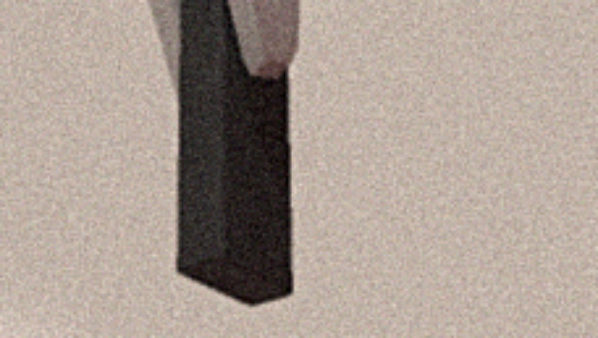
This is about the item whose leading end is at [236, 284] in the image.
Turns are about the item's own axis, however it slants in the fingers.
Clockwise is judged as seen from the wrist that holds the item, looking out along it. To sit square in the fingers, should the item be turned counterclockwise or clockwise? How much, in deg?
29° clockwise

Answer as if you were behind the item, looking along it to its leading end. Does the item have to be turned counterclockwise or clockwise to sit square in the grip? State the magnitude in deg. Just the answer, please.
29° clockwise
